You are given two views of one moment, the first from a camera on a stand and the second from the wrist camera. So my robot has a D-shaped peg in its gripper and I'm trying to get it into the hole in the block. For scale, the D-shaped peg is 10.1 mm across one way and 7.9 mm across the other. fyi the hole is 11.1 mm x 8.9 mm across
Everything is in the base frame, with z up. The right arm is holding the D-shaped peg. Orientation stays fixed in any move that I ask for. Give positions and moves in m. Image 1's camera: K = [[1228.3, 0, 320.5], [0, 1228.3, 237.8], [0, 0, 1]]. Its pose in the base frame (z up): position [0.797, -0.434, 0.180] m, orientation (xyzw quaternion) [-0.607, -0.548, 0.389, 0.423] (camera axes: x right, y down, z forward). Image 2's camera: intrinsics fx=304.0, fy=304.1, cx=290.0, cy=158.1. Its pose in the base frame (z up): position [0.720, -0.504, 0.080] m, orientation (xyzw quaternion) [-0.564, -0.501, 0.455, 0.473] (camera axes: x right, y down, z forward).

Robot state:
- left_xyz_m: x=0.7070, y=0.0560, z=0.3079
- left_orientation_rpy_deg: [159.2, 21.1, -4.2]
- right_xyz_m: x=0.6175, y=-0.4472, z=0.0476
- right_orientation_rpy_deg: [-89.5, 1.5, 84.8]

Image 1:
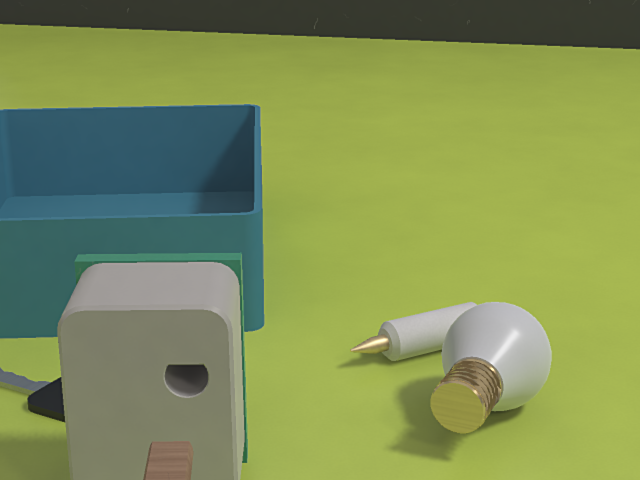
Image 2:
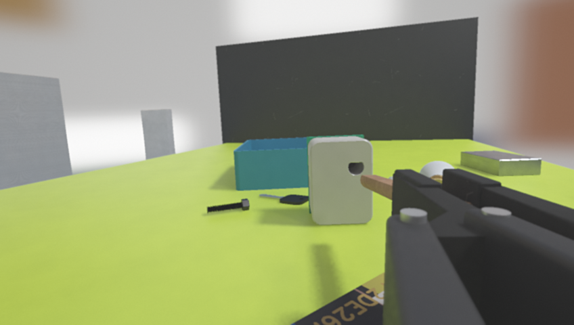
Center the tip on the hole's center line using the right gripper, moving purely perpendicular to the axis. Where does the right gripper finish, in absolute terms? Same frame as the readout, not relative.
x=0.6175, y=-0.4472, z=0.0489

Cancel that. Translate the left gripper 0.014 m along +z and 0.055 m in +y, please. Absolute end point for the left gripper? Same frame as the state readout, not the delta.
x=0.7070, y=0.1110, z=0.3219
